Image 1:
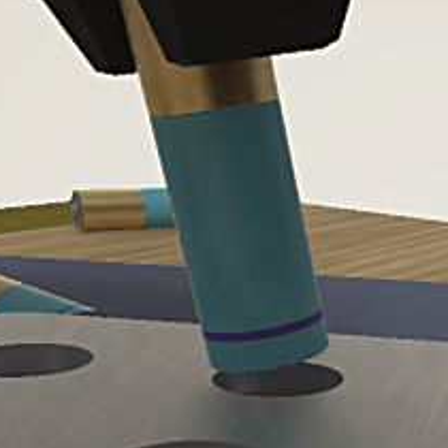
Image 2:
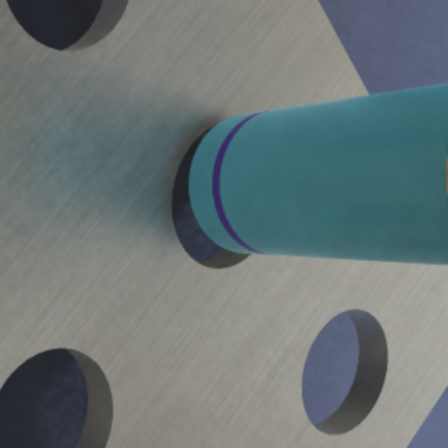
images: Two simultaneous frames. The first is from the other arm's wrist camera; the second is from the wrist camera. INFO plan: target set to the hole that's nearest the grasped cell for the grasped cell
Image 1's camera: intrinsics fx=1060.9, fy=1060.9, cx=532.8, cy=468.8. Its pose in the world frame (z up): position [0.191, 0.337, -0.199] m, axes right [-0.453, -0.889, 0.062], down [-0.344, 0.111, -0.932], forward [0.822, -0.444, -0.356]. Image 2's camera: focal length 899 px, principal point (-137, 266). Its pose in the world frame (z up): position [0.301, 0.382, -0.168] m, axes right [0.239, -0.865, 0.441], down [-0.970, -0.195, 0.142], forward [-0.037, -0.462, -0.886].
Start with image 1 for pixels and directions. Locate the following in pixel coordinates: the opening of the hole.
(278, 377)
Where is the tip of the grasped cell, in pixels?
(270, 356)
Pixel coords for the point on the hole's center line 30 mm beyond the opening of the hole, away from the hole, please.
(272, 117)
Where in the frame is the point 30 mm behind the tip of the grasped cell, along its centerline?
(212, 95)
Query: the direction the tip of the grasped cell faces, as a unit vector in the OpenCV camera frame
[0.12, 0.91, 0.39]
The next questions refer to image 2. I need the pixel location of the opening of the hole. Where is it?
(226, 196)
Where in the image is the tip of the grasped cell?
(244, 184)
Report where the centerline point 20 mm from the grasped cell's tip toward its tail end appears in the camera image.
(415, 176)
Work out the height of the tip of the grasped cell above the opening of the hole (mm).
2.4 mm
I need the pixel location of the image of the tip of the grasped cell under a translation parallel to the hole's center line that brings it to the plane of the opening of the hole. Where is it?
(226, 182)
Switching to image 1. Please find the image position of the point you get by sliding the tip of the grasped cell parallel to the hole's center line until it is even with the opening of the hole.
(271, 375)
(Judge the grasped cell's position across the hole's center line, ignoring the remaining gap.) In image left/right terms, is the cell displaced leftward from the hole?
Yes
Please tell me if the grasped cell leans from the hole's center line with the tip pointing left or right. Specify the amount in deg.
right, 11 degrees
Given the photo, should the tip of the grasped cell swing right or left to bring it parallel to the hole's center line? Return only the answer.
left
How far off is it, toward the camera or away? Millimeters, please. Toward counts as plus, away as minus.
-1.2 mm
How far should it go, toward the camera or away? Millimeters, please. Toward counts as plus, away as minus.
+1.2 mm
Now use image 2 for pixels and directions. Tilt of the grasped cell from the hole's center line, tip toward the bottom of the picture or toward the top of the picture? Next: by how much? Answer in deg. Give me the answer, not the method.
down, 5 degrees
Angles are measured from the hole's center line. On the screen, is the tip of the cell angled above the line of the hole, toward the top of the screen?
No
